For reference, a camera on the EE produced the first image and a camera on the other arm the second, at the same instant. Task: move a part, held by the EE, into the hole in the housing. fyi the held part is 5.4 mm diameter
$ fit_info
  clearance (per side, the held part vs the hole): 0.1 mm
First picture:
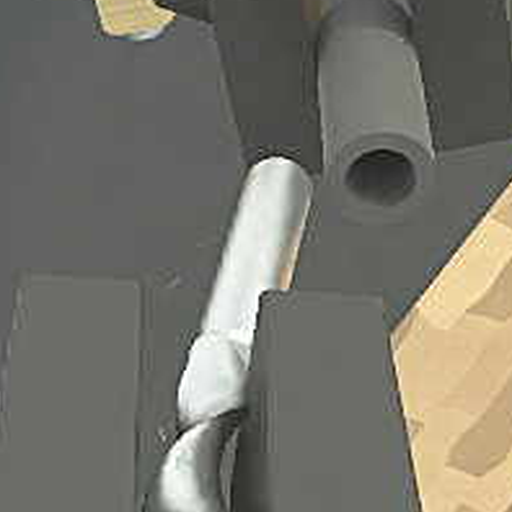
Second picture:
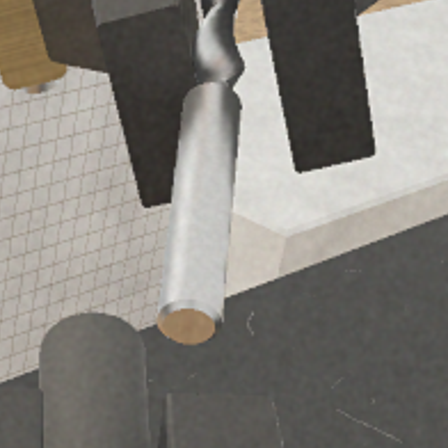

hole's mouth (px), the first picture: (380, 179)
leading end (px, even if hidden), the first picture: (278, 186)
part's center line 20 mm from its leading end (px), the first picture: (244, 306)
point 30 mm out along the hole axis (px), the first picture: (408, 414)
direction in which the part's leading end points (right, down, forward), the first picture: [0.22, -0.53, 0.82]
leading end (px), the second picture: (188, 326)
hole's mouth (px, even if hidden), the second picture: (92, 353)
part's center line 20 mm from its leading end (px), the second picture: (206, 163)
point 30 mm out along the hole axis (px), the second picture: (88, 150)
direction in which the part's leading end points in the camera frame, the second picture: [-0.15, 0.80, -0.58]
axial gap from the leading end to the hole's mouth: 1.5 mm
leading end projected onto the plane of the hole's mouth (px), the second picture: (189, 337)
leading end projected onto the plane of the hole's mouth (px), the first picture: (278, 176)
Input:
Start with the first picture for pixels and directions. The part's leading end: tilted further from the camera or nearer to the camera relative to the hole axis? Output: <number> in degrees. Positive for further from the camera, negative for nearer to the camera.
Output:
8
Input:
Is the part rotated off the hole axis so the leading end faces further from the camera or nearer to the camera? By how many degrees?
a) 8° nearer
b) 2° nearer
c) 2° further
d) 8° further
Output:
d
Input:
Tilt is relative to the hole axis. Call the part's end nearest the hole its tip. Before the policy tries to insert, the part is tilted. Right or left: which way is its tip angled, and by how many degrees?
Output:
Right, 7 degrees
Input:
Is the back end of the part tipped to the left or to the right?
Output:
left
